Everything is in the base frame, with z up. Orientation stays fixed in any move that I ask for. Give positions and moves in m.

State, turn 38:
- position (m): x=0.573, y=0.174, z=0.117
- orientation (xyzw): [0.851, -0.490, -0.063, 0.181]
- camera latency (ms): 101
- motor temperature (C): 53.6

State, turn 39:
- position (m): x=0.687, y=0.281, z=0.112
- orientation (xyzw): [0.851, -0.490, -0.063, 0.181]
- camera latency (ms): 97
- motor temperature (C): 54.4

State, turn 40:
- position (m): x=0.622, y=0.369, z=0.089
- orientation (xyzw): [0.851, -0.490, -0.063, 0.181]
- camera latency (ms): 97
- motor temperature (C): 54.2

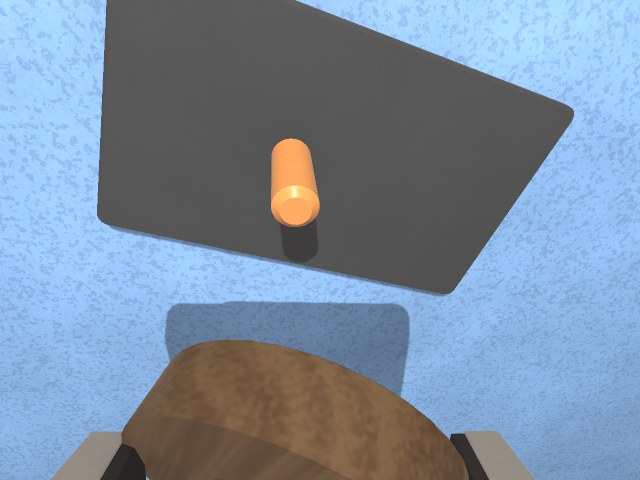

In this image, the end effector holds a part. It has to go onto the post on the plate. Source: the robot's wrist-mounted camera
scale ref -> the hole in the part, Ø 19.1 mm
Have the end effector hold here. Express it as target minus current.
x=0.000, y=0.000, z=0.000
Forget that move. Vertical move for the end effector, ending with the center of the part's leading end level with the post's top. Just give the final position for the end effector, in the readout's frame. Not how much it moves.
x=0.622, y=0.369, z=0.039
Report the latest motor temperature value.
54.2 C
